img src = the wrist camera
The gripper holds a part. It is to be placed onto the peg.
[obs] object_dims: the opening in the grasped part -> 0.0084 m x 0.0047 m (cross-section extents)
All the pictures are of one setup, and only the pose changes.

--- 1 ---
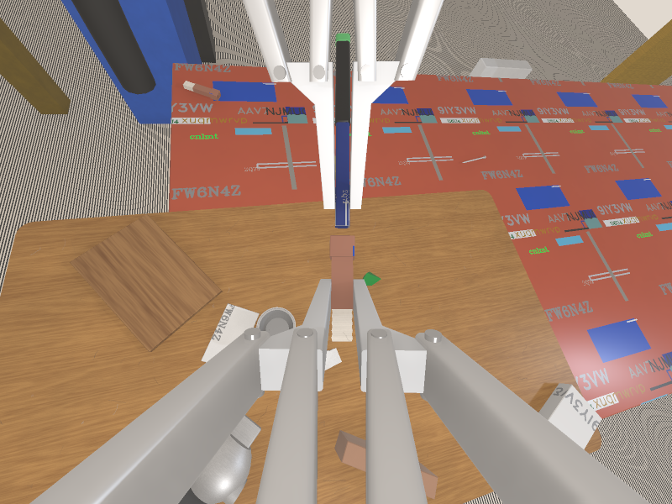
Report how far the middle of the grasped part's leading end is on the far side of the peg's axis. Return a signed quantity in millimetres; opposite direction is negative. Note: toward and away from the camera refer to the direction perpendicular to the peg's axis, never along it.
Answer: 0.0
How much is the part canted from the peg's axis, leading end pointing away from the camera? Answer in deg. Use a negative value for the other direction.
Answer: 0
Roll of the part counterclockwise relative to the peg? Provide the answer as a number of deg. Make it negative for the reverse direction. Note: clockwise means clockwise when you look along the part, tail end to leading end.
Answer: 0

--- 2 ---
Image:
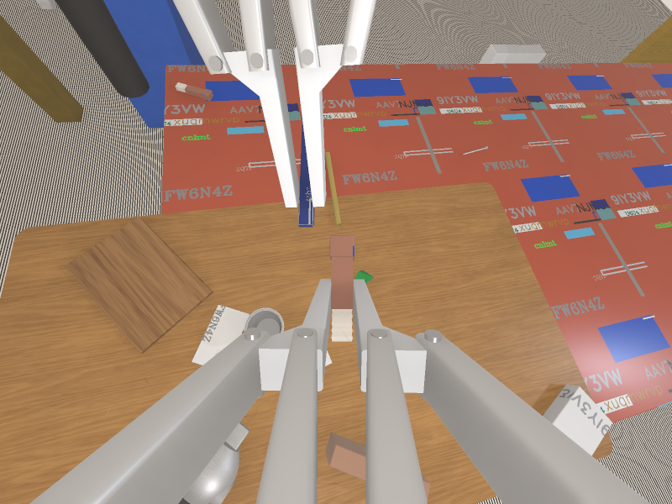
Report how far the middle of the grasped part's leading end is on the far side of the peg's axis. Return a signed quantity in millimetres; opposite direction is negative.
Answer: 5.7
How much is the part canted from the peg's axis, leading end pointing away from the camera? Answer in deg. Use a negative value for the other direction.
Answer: 1
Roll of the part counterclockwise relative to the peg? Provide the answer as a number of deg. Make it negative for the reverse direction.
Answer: -3
